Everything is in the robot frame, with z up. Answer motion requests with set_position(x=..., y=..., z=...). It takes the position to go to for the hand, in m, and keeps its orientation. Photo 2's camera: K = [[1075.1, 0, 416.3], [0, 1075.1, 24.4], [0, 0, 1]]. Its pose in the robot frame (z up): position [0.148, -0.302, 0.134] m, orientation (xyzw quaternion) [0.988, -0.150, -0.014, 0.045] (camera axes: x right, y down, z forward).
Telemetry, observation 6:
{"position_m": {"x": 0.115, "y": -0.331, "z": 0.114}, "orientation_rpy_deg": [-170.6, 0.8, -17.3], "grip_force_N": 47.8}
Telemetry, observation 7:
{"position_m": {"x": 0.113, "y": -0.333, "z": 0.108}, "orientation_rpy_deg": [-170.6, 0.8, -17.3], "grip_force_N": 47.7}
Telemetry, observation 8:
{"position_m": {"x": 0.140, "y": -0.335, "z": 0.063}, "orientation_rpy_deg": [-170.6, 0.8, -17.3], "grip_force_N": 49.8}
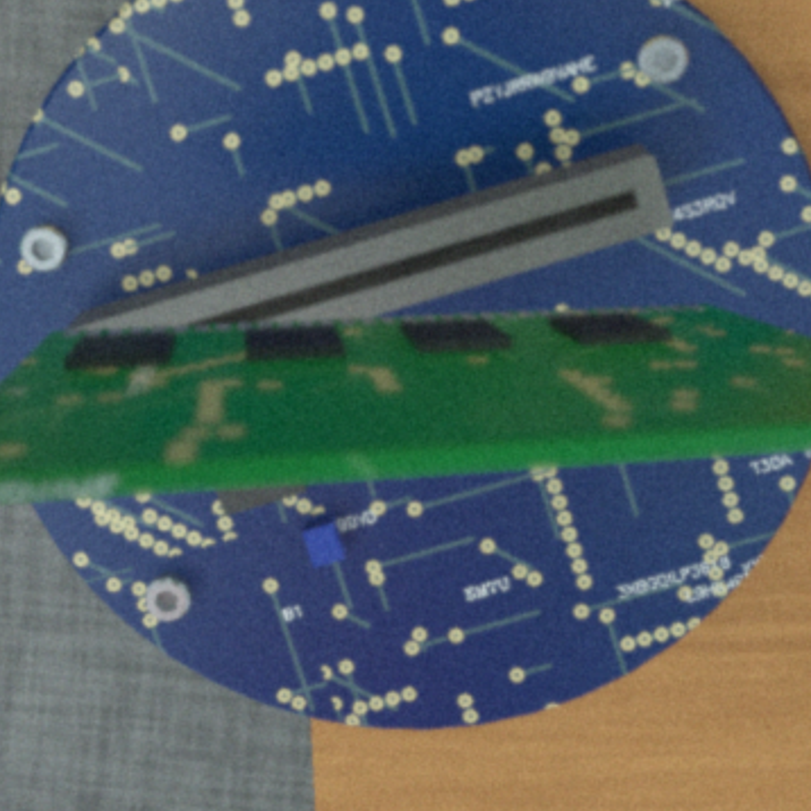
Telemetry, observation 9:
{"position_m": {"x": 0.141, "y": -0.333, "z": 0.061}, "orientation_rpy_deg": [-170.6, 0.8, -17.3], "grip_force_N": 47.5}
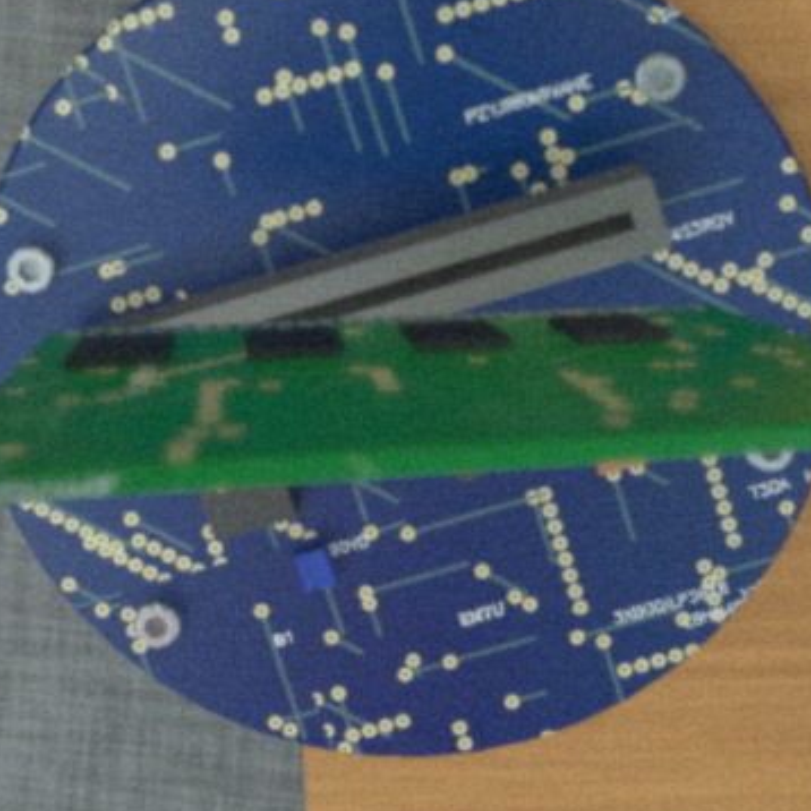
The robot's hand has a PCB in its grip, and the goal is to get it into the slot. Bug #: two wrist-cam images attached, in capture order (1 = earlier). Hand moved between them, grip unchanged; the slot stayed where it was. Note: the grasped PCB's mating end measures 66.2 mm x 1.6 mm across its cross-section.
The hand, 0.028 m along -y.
set_position(x=0.141, y=-0.361, z=0.061)

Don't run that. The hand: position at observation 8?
{"x": 0.140, "y": -0.335, "z": 0.063}

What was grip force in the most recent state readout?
47.5 N

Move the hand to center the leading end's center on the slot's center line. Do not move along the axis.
set_position(x=0.135, y=-0.335, z=0.061)
